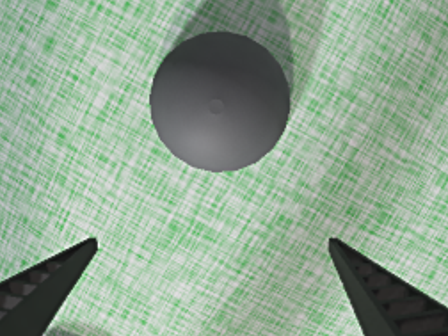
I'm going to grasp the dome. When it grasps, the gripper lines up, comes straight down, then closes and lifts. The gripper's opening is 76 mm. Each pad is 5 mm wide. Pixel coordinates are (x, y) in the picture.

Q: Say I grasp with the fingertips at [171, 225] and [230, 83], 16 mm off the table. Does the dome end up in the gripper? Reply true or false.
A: false
